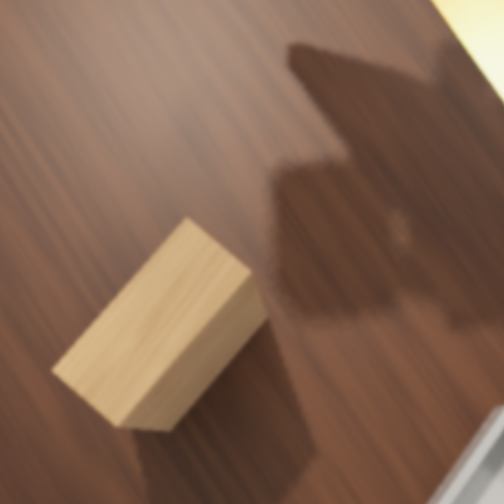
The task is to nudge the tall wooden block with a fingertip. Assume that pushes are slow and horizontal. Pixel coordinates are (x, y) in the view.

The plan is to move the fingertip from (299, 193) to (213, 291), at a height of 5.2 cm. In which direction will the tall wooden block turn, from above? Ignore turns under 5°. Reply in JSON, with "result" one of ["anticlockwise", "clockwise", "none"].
{"result": "none"}
